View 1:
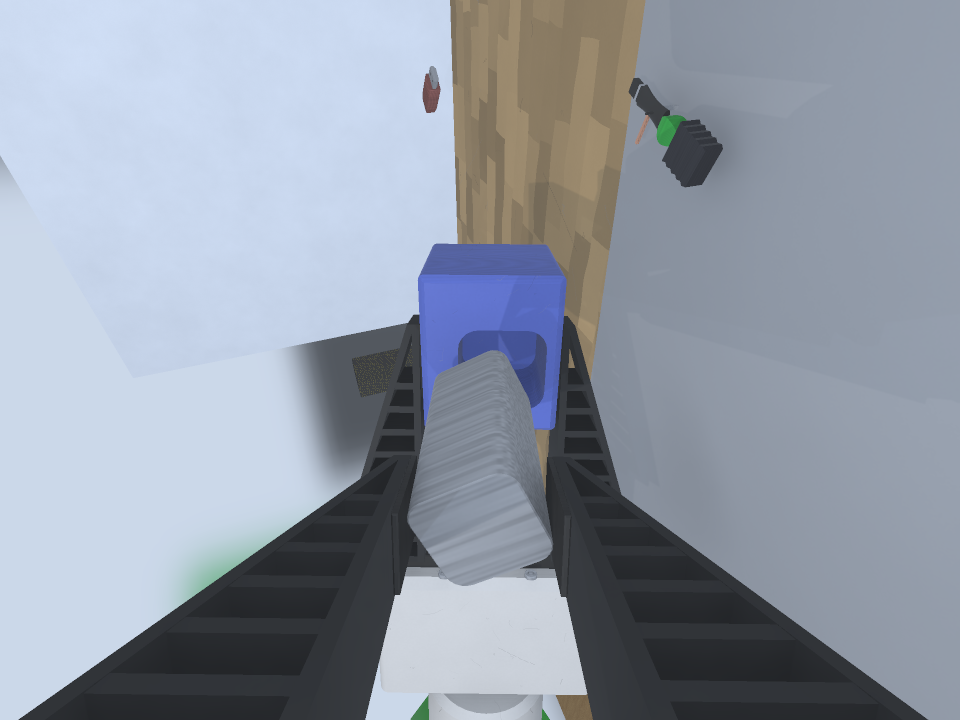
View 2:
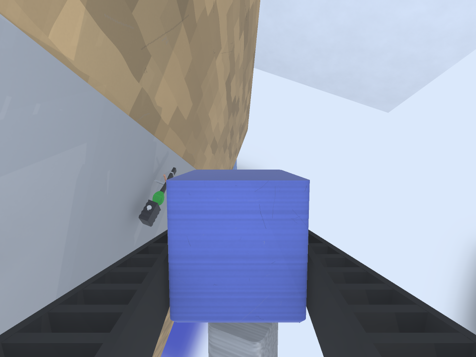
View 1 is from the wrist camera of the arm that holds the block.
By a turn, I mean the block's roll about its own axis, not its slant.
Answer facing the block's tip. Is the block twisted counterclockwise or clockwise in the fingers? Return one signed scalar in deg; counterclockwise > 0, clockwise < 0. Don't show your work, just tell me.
-27
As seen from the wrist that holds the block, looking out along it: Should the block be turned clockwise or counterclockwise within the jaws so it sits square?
Clockwise
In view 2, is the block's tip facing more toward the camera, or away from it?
Toward
